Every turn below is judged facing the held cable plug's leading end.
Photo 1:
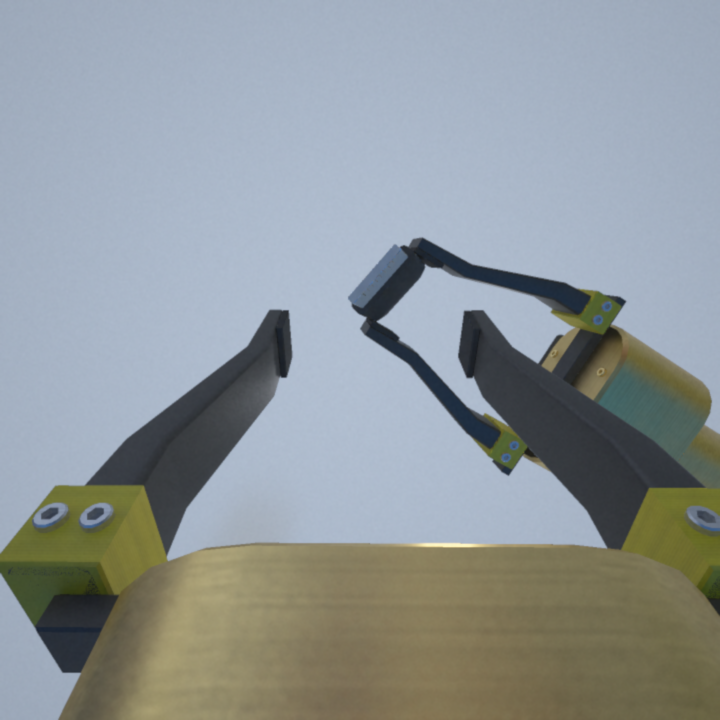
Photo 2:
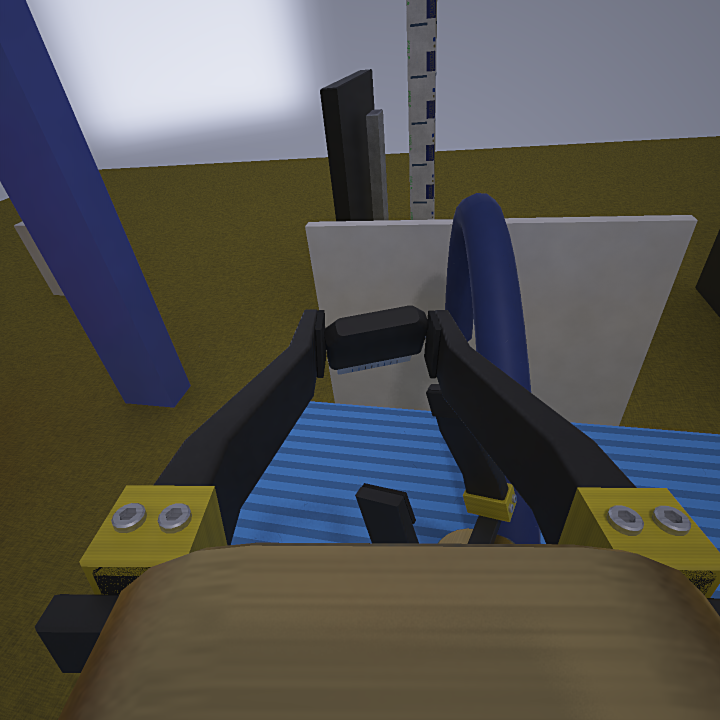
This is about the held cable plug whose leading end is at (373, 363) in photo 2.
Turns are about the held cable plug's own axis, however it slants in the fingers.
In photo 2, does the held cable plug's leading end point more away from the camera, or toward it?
Away
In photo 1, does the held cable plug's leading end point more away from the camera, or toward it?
Toward
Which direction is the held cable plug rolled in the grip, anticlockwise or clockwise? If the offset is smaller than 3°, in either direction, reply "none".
Clockwise
